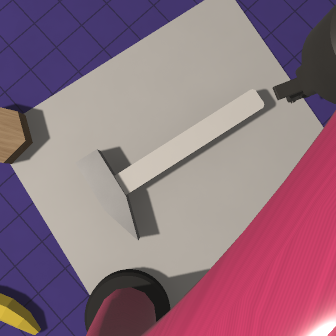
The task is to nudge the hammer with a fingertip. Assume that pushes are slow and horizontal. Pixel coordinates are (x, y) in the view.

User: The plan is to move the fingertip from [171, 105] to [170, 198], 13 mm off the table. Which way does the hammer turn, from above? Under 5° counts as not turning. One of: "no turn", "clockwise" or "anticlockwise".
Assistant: clockwise
